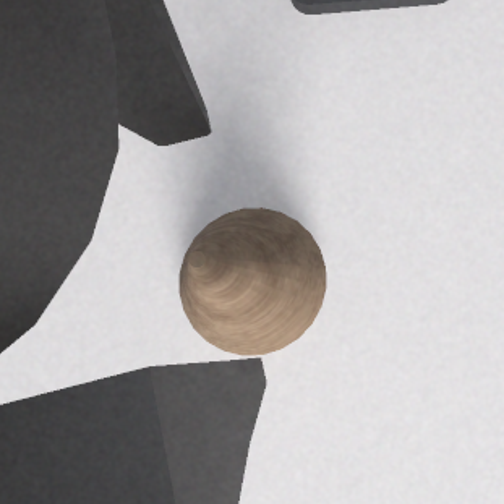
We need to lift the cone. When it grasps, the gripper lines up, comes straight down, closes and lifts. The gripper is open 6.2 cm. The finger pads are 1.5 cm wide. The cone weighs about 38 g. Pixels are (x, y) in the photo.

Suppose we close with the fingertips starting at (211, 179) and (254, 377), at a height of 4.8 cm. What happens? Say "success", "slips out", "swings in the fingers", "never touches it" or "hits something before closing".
success
